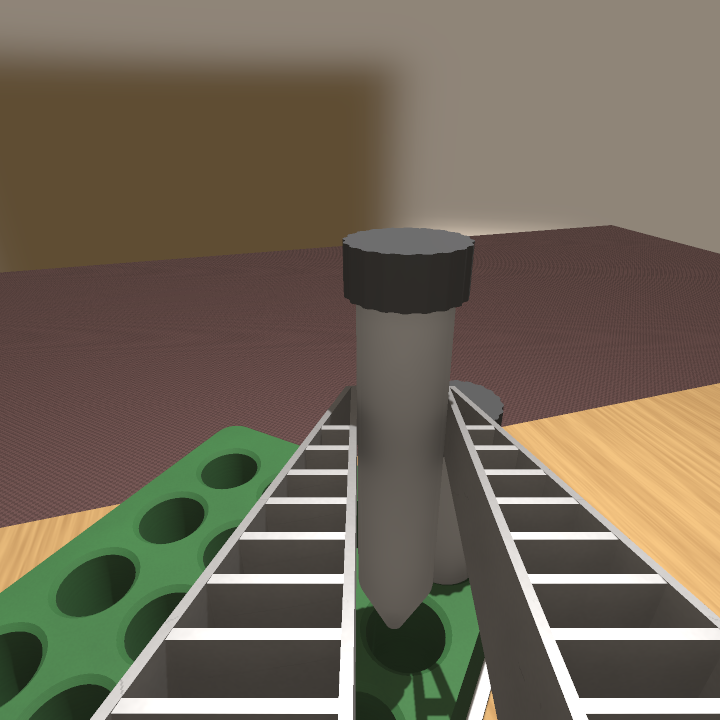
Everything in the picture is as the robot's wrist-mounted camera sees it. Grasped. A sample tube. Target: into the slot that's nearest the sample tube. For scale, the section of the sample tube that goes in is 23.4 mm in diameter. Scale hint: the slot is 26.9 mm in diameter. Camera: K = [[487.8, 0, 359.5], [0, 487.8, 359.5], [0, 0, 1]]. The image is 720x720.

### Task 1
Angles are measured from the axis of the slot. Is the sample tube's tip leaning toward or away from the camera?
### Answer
It's leaning toward the camera.
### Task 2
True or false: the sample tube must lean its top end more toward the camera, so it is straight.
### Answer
True
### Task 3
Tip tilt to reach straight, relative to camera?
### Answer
1.5° away from the camera.
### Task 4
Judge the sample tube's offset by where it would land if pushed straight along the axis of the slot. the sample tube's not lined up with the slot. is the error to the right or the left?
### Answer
to the left
